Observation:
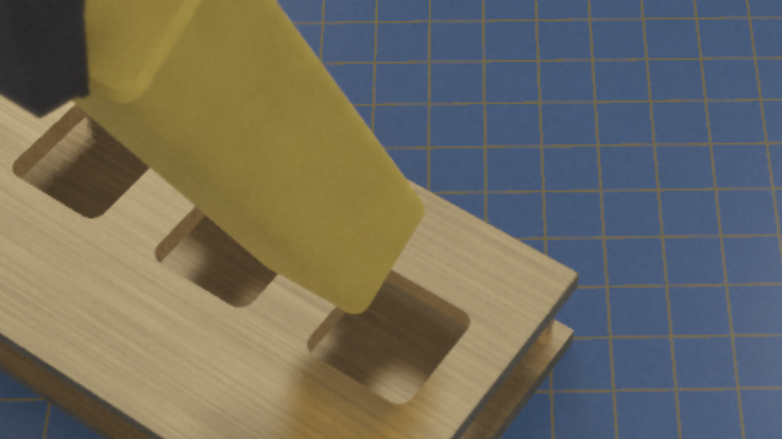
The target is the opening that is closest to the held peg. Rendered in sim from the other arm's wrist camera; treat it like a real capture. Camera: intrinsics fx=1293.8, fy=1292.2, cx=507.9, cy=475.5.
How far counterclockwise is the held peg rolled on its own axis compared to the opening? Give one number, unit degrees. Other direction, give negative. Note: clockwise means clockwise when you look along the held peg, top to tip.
0
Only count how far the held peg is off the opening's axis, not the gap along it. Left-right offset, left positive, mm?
6.1 mm
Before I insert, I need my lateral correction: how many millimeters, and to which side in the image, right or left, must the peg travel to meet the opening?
6.1 mm, right
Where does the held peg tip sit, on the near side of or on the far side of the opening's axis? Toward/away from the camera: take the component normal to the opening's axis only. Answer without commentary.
far side
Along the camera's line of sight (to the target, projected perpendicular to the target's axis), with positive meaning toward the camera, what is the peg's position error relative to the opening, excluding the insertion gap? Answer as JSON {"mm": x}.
{"mm": -7.9}
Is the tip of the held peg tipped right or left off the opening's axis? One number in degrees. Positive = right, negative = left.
15
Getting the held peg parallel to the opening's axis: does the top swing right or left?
right
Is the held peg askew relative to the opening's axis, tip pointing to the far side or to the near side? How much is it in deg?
far side, 12 deg
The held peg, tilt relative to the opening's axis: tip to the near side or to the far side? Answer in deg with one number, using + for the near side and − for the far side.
-12
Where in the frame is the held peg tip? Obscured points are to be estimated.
[343, 234]
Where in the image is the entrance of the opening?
[389, 332]
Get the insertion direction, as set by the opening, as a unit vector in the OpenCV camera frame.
[0.00, 0.44, 0.90]
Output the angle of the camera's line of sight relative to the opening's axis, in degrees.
33 deg
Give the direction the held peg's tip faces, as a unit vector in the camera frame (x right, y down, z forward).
[0.22, 0.19, 0.96]
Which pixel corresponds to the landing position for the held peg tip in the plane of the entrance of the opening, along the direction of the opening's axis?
[356, 307]
